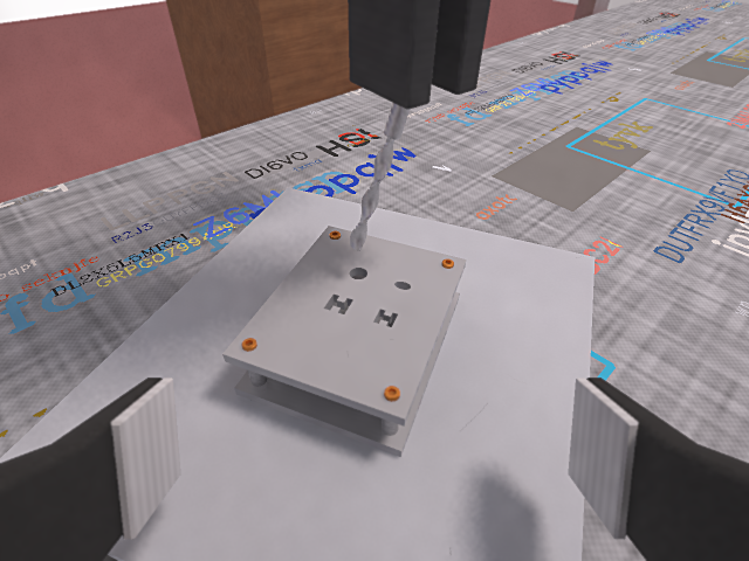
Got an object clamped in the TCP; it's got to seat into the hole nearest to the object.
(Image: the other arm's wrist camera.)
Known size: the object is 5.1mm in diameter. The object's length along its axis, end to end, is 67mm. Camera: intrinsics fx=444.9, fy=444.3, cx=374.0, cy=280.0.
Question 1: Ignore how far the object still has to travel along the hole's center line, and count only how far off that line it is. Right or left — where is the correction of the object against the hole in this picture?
Right
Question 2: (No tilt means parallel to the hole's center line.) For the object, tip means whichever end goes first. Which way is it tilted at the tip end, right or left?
left
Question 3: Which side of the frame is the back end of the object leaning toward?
Right
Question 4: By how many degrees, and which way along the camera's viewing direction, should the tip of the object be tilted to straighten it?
11° away from the camera
